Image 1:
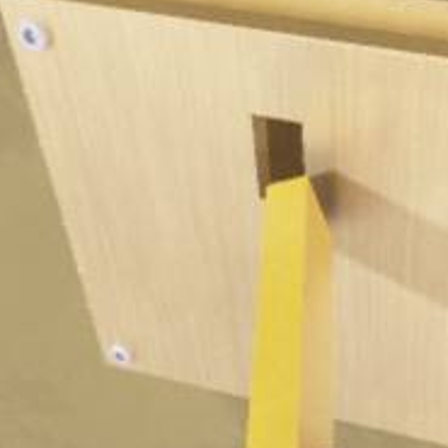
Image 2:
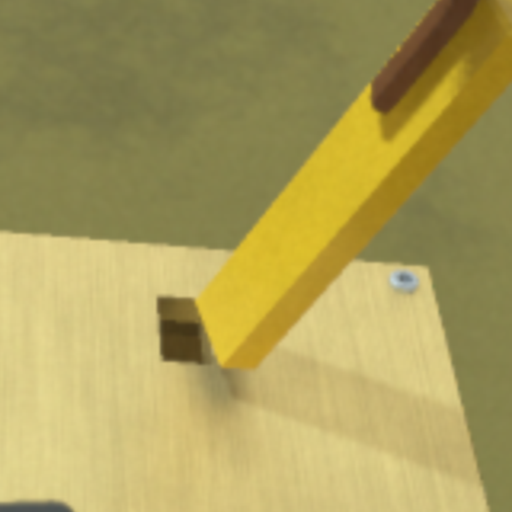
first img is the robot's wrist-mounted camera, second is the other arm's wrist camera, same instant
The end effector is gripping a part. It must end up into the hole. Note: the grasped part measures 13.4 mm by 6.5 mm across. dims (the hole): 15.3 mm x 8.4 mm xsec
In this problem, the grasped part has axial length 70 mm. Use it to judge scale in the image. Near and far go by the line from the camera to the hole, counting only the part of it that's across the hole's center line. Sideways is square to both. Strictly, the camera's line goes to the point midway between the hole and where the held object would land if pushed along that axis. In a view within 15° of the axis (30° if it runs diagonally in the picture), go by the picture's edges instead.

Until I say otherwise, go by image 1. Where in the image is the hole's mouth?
(279, 162)
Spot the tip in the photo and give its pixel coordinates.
(301, 211)
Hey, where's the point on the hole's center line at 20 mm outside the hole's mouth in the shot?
(230, 237)
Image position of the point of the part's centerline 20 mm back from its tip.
(297, 298)
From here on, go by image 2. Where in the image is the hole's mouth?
(184, 329)
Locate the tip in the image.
(221, 338)
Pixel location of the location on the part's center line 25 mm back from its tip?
(310, 234)
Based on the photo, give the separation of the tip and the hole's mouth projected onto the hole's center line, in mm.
4.2
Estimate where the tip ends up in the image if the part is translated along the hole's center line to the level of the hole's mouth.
(216, 356)
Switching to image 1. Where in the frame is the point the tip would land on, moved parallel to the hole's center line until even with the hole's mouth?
(310, 196)
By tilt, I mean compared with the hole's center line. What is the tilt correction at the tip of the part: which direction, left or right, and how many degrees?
Right, 17°
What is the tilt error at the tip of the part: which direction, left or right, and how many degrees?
Left, 17°
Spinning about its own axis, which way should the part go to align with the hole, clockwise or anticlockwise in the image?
It should go clockwise.
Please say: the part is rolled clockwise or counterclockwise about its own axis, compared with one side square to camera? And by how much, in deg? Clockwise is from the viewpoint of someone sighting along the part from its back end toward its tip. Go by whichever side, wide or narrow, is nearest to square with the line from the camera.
21° counterclockwise
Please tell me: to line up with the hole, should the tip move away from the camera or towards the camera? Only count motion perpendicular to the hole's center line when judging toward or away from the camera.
towards
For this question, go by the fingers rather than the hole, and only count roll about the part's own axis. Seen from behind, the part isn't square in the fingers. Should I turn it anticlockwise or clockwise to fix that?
clockwise
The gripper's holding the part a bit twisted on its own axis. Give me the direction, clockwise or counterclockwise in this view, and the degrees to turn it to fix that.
Clockwise, 16°
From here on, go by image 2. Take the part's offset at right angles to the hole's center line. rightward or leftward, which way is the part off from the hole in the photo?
rightward
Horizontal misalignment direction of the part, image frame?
right
